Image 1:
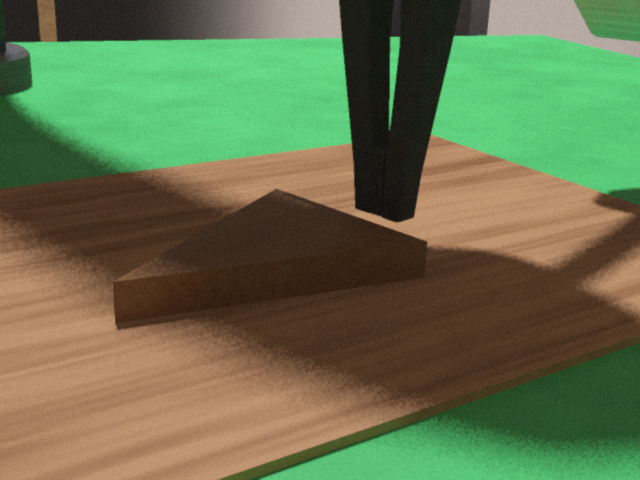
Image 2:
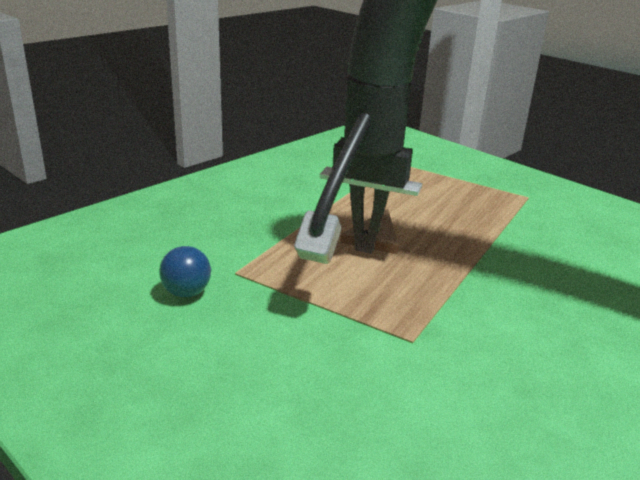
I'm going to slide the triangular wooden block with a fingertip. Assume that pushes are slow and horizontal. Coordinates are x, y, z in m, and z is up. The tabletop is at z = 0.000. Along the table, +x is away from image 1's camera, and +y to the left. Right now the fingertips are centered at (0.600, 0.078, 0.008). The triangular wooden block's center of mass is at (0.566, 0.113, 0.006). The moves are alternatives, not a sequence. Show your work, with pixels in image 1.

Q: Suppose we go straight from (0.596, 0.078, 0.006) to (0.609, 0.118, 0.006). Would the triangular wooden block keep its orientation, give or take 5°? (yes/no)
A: Center of mass: (279, 250)
Path: (383, 223) to (270, 207)
Looking along the push, its line passes 0.039 m right of the center of mass.
Pushing on the right turns it counterclockwise.
Answer: no

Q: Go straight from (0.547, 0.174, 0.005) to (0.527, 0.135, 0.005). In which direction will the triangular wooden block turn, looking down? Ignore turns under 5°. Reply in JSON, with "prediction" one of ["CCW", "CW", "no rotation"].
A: Center of mass: (279, 250)
Path: (65, 270) to (191, 303)
Looking along the push, its line passes 0.045 m right of the center of mass.
Pushing on the right turns it counterclockwise.
Answer: {"prediction": "CCW"}
